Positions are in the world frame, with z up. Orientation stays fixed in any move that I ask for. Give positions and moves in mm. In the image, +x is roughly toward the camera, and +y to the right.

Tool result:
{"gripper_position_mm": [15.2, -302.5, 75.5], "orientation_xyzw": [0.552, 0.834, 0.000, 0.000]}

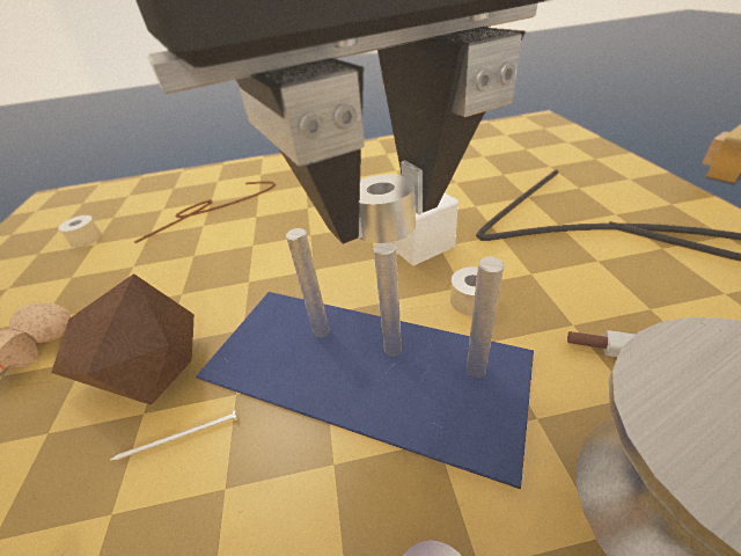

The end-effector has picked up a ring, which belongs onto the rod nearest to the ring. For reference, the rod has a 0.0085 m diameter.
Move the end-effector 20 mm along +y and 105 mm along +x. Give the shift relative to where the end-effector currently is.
[105.0, 20.0, 0.0]
